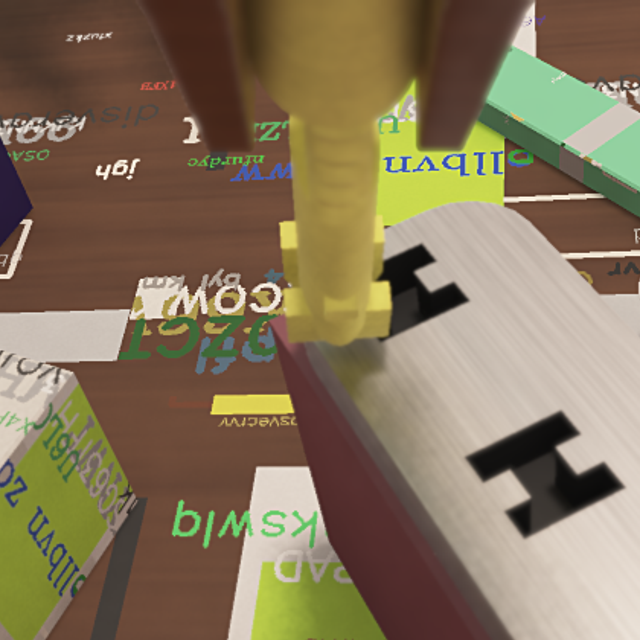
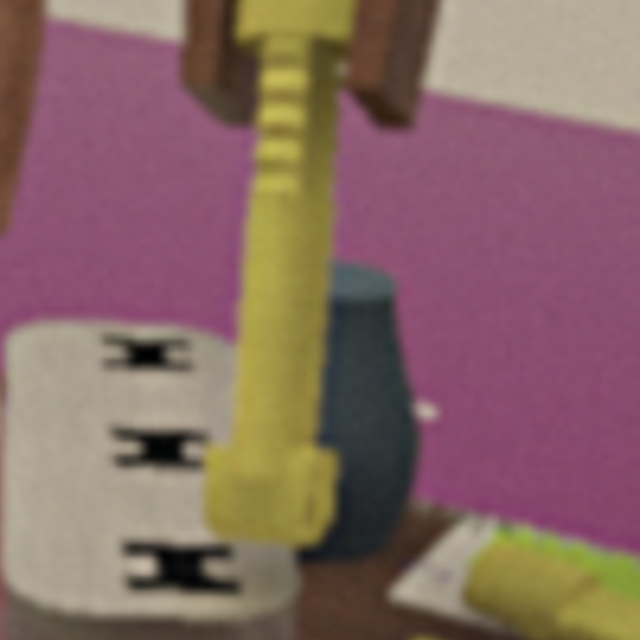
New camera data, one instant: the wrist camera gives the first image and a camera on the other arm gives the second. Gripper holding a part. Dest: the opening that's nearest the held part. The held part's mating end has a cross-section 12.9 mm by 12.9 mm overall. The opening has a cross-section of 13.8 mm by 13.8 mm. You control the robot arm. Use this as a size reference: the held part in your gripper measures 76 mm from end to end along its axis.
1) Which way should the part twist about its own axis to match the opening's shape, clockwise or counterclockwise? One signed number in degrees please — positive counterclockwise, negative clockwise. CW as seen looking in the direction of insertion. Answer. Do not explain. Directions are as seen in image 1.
23
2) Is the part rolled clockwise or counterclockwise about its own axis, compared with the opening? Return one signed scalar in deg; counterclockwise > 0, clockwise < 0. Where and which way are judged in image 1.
-23
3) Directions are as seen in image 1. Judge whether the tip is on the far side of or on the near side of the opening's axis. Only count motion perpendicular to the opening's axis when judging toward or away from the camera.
near side
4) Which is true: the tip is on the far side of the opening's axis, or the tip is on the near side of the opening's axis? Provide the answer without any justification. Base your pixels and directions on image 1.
near side
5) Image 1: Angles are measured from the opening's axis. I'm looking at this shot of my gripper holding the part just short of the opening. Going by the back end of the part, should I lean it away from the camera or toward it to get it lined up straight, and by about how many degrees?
Away from the camera, 20°
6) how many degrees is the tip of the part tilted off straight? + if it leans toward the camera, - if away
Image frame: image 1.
-20°
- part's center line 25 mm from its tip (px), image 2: (283, 324)
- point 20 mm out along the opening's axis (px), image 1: (387, 176)
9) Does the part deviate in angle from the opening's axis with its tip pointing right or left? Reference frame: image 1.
left
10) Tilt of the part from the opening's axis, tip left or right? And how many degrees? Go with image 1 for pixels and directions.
left, 6°
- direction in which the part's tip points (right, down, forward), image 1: [0.00, 0.30, 0.95]
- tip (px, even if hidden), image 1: (334, 302)
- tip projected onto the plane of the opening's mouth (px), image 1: (338, 322)
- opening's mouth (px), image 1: (401, 291)
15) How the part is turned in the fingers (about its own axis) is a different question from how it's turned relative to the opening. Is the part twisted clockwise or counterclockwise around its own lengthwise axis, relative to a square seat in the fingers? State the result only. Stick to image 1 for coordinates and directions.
counterclockwise
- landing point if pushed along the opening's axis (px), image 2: (261, 569)
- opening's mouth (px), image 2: (180, 567)
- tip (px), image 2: (264, 540)
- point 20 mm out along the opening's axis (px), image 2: (194, 409)
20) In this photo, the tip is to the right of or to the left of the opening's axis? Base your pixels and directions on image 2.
right
